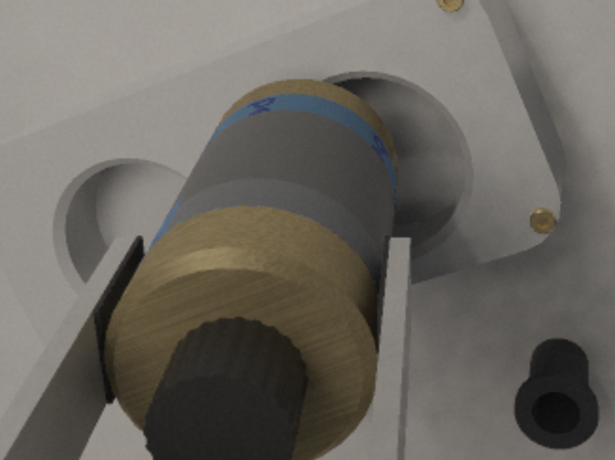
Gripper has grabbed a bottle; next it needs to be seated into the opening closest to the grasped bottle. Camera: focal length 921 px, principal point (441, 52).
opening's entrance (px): (370, 170)
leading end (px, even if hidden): (305, 161)
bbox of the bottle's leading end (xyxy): [222, 84, 388, 234]
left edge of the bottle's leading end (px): (222, 162)
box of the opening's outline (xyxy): [280, 80, 463, 256]
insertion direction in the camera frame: [0.16, -0.26, 0.95]
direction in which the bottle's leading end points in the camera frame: [0.00, -0.34, 0.94]
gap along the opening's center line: 6 mm
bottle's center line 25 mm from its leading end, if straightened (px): (263, 212)
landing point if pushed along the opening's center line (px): (313, 152)
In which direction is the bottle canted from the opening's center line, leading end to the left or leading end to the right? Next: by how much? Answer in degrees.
9.3° left
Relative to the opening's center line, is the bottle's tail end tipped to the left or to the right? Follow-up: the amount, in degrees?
9.3° right
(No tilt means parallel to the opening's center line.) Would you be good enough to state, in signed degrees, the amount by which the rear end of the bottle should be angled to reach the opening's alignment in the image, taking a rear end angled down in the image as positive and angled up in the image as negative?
-4.5°
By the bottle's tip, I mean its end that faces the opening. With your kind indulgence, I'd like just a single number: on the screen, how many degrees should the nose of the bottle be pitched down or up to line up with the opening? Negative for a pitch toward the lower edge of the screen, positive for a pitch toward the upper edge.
-4.5°
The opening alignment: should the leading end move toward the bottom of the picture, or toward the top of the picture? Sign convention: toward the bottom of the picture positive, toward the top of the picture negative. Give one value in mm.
+3
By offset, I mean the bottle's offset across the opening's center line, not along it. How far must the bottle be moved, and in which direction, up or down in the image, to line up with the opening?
3 mm down
